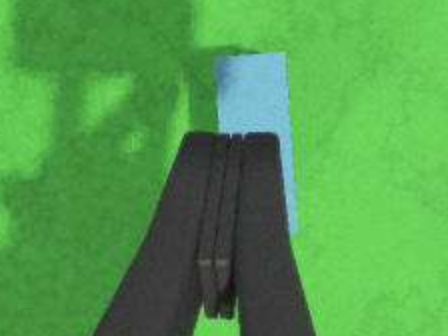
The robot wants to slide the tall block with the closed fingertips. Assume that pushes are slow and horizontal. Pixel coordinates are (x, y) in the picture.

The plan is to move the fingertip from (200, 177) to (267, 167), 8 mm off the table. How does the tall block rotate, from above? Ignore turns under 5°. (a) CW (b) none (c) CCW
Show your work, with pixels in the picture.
In the picture, it goes mostly right.
The center of mass is at (263, 132). Projected to the push's height, it's at (267, 123).
The push's line passes below the center of mass.
Pushing right, below the center of mass, turns it counterclockwise.
Answer: c
